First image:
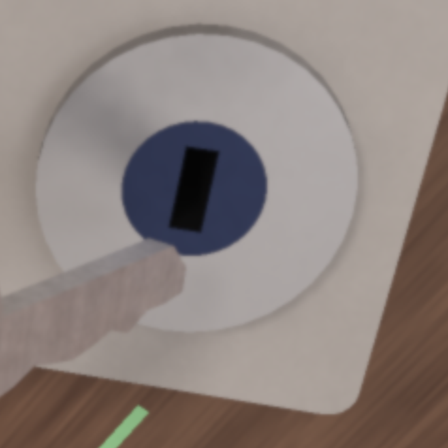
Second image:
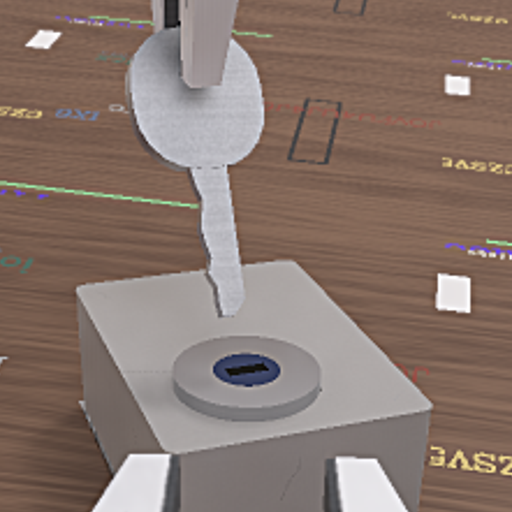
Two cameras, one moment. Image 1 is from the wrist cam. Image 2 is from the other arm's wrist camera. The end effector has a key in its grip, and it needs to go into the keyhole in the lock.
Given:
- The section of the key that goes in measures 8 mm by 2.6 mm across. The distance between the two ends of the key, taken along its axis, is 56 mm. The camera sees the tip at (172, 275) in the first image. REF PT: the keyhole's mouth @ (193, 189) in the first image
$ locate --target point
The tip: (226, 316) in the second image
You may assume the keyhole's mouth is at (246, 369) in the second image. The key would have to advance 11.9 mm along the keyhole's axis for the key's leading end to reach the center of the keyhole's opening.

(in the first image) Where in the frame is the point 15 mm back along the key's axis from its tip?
(79, 315)

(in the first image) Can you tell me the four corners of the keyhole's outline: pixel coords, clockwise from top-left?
(185, 145), (219, 150), (201, 232), (168, 227)

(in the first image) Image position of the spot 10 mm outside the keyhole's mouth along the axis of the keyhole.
(194, 229)

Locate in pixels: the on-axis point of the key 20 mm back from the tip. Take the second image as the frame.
(212, 215)

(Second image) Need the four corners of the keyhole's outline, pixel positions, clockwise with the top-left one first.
(224, 369), (263, 363), (269, 370), (229, 376)

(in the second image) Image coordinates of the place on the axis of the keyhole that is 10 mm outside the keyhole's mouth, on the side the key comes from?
(247, 325)

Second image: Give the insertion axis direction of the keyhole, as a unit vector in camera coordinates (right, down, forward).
[-0.03, 0.82, 0.58]

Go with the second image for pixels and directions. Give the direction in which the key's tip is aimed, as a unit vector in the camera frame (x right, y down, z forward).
[0.14, 0.99, 0.07]

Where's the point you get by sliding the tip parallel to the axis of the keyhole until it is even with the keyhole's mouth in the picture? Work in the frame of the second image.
(226, 369)

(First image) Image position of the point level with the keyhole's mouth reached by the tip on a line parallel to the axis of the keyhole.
(172, 226)

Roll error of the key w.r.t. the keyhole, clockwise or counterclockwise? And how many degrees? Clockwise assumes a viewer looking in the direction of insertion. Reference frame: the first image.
4.0° counterclockwise

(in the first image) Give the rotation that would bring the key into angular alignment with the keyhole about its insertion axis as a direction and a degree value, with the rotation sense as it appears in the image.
clockwise 4.0 deg

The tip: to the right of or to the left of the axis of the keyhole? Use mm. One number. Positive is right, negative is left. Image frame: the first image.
-2.0

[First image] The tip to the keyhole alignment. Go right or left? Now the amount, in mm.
2.0 mm right

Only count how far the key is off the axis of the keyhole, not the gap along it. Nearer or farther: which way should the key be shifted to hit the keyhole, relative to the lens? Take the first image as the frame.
Nearer

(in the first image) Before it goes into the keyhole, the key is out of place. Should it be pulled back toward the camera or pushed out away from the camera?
Pulled back

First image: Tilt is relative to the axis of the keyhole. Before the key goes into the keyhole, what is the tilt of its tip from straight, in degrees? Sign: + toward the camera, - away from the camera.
-9.0°

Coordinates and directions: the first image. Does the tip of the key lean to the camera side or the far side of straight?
It leans to the far side, by 9.0°.

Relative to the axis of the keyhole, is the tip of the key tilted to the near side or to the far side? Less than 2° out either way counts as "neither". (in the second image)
near side

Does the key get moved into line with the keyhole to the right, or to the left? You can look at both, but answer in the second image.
right

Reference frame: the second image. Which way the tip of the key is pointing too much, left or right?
It points too much to the right.
